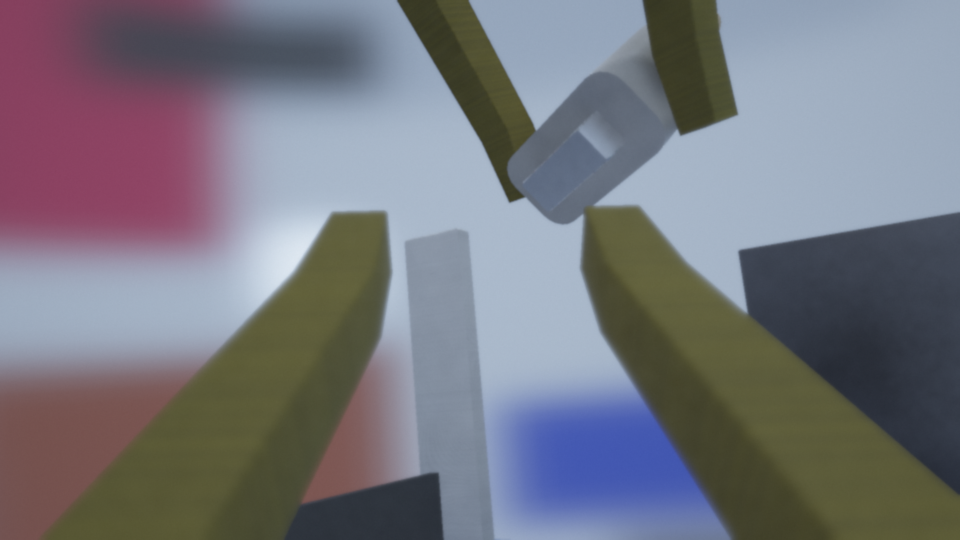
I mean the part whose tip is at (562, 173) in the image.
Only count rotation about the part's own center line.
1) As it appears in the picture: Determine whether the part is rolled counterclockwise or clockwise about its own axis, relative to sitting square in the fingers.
Counterclockwise
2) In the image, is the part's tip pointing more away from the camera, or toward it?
Toward
